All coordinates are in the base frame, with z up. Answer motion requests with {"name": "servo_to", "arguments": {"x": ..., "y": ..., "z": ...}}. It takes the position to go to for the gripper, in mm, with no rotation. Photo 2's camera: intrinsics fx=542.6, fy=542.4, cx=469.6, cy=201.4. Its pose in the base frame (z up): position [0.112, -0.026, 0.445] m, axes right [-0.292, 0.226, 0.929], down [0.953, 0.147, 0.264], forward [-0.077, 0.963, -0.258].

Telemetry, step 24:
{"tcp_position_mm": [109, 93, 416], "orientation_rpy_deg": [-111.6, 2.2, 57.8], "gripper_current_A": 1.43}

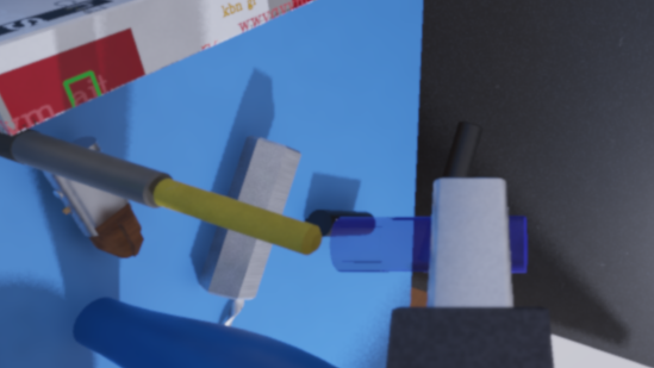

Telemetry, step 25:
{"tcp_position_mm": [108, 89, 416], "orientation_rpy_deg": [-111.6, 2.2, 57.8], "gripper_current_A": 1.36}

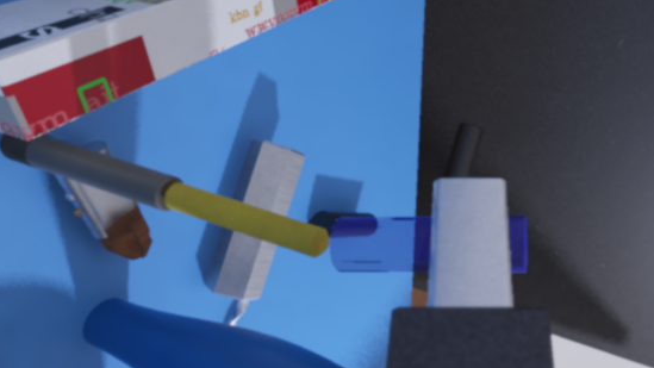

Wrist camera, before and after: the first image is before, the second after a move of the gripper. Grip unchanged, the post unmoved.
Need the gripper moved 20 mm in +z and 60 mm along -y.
{"name": "servo_to", "arguments": {"x": 108, "y": 29, "z": 436}}
